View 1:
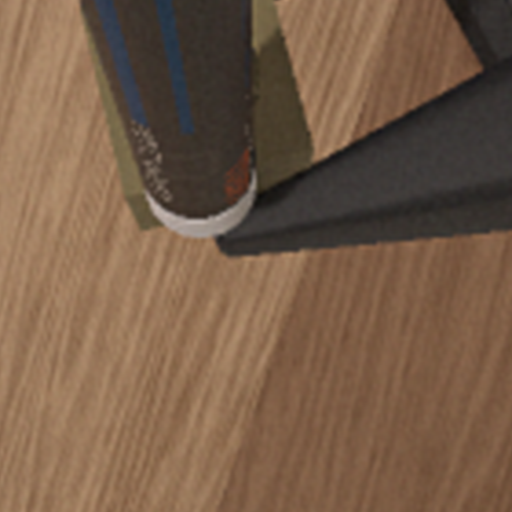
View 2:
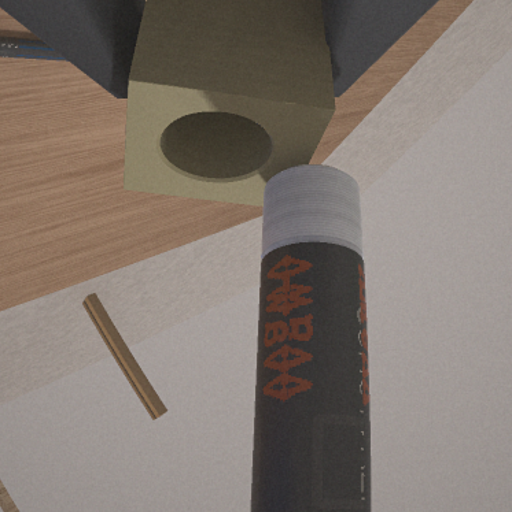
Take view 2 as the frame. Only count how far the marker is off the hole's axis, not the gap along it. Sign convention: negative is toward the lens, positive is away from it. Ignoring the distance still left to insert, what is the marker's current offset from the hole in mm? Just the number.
7

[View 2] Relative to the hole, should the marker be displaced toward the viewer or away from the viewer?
Toward the viewer

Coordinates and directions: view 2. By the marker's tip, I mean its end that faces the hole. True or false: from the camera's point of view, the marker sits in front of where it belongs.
False

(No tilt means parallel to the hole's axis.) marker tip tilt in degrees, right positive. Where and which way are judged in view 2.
2

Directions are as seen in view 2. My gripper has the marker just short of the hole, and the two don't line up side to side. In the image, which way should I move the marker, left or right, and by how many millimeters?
Left, 15 mm

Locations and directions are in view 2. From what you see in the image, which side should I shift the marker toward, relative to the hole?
The left

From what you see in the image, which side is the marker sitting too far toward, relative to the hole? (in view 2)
The right
